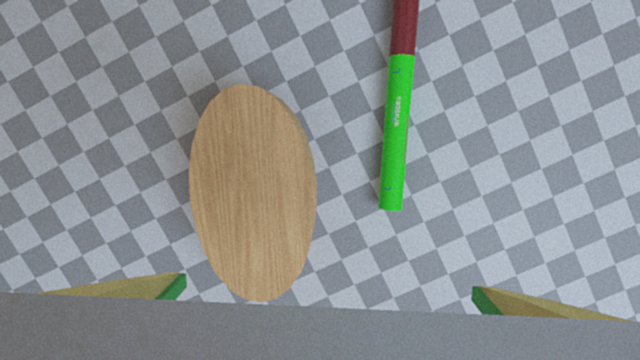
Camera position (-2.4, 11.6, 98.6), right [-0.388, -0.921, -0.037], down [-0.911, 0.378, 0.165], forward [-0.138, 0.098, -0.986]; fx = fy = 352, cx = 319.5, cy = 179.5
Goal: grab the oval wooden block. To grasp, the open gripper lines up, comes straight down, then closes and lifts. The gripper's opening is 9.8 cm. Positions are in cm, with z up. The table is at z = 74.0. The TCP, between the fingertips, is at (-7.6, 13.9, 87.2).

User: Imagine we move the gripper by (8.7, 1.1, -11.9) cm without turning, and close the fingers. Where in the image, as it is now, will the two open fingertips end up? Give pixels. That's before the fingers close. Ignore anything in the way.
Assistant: (187, 87) and (338, 91)

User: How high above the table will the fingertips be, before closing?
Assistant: 1.3 cm

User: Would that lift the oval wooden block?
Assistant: No.
